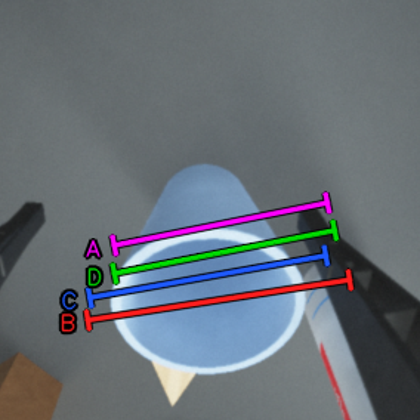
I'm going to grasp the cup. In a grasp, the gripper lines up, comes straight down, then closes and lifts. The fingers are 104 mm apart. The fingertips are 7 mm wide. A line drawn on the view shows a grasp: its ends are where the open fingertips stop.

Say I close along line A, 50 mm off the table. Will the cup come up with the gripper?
Yes.
